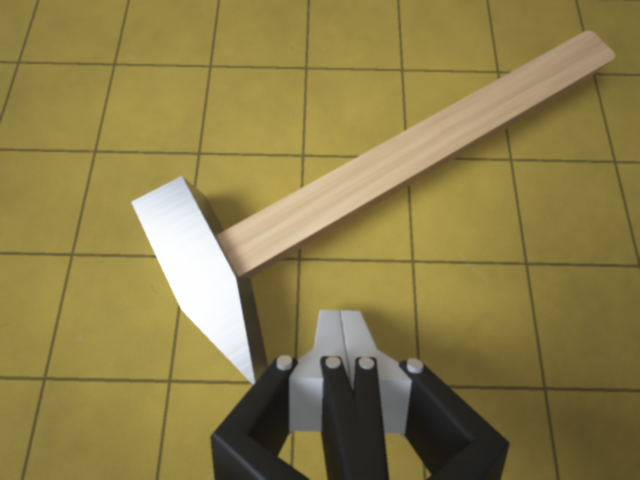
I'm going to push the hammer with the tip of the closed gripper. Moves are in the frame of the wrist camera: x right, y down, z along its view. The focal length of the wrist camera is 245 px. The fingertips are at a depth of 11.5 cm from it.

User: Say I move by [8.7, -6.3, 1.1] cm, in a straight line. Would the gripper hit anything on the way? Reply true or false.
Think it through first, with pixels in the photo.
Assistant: Path of the gripper's tip: [339, 329] to [507, 198]
Height above the table: 0.8 cm to 1.0 cm
Nothing is in the way.
Answer: false
